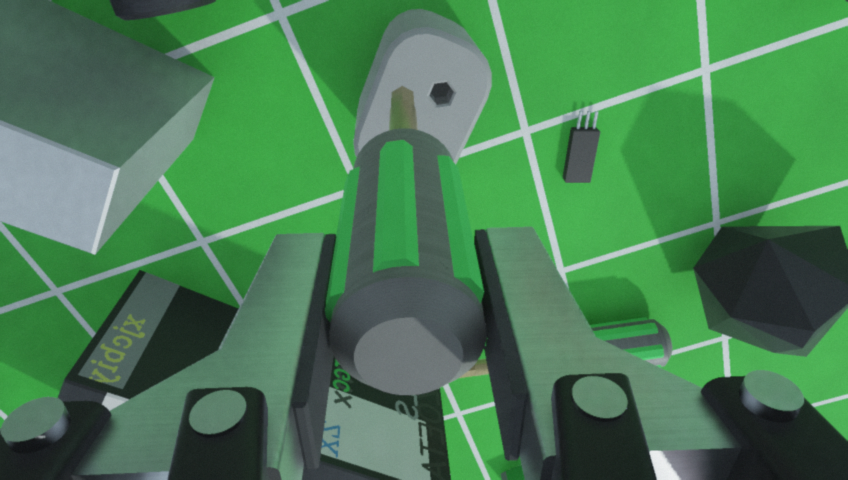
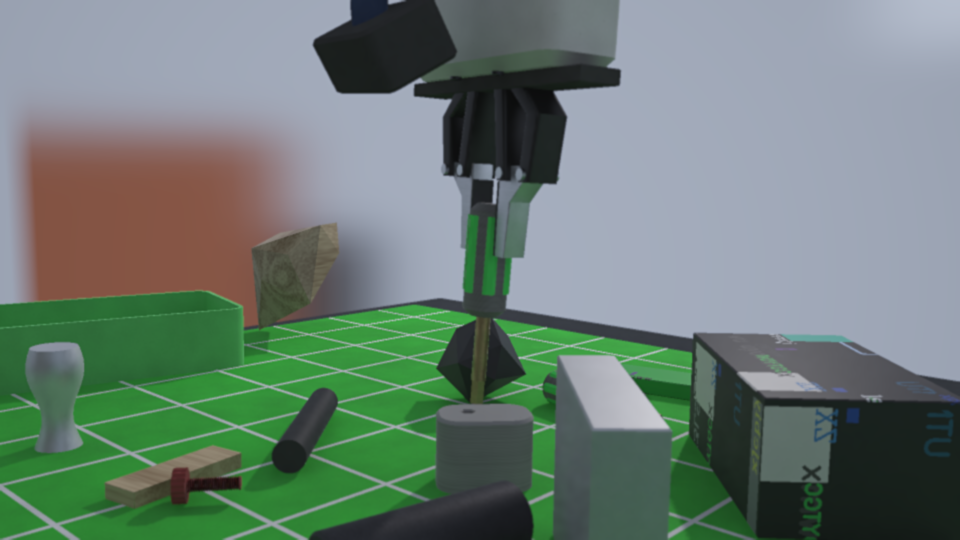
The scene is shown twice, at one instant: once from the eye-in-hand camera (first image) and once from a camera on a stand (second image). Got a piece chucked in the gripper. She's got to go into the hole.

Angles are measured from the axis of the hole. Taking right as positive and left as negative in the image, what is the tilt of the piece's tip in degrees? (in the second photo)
-4°

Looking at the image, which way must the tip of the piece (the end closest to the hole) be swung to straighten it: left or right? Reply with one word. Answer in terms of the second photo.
right

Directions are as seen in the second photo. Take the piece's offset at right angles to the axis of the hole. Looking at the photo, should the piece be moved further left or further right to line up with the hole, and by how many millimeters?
Further left, 4 mm

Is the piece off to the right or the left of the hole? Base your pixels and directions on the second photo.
It's off to the right.

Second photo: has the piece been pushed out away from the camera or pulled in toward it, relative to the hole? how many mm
pulled in toward the camera, 9 mm
